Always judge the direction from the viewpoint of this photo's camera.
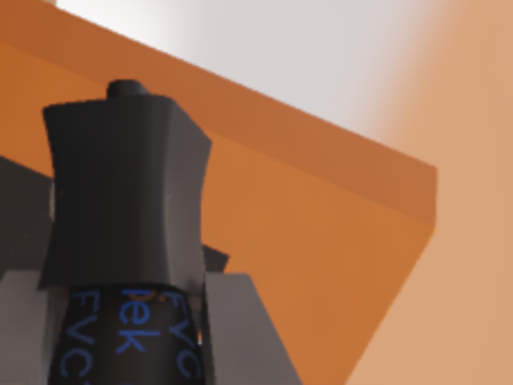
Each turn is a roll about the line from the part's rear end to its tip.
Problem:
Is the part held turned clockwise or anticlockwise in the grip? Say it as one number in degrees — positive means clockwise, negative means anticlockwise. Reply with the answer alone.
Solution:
-20
